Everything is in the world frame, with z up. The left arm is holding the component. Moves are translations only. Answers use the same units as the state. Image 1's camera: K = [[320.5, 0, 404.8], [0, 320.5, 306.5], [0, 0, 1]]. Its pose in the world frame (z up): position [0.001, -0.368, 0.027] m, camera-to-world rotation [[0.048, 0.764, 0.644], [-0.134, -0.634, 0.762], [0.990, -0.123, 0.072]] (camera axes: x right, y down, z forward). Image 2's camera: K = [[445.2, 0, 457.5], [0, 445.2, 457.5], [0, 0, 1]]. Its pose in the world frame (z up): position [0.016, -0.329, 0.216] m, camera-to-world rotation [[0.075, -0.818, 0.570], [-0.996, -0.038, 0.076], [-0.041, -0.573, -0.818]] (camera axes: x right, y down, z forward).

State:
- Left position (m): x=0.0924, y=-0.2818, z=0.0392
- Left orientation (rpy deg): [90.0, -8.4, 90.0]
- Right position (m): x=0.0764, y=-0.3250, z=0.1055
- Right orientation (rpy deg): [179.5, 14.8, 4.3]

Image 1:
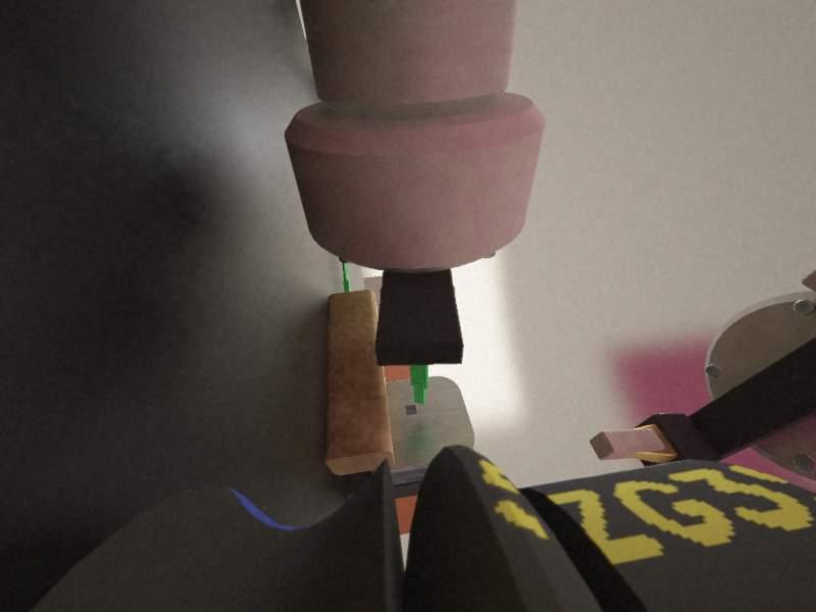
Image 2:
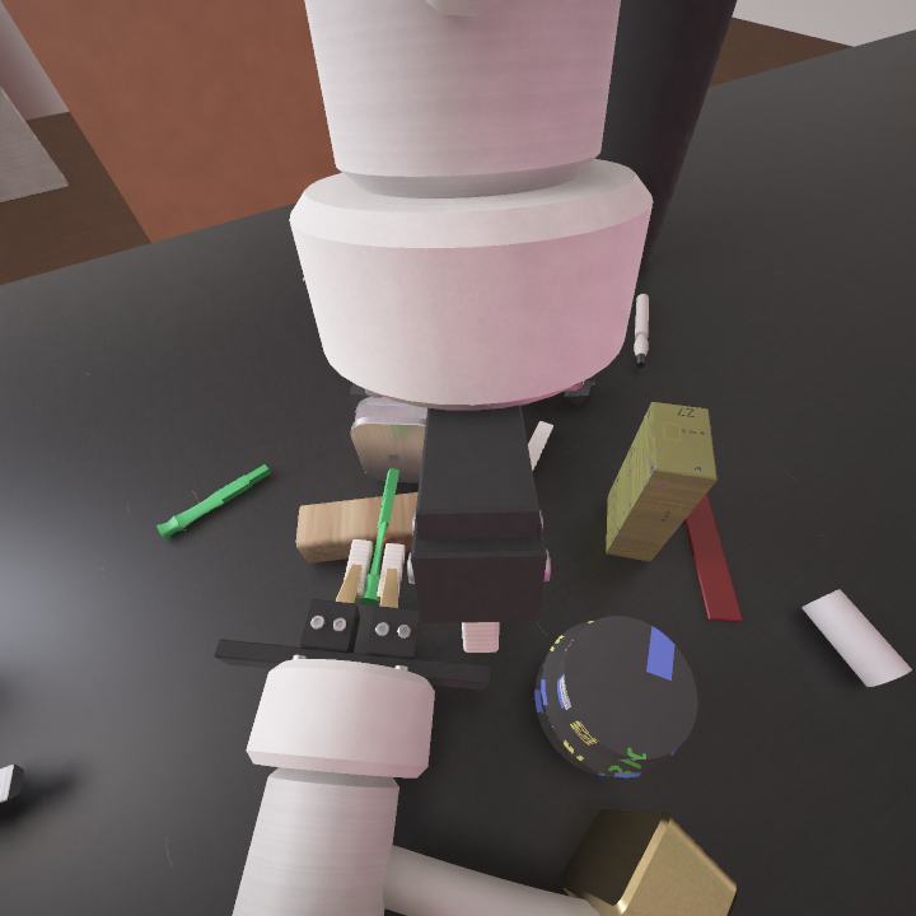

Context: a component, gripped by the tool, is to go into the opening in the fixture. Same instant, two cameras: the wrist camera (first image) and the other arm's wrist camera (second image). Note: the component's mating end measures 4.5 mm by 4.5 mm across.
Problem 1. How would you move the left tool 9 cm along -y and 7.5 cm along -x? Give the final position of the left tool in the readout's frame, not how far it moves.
x=0.0174, y=-0.3718, z=0.0392
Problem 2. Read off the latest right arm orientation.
[179.5, 14.8, 4.3]
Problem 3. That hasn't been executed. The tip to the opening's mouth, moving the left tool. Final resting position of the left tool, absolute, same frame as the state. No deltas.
x=0.1032, y=-0.2797, z=0.0348
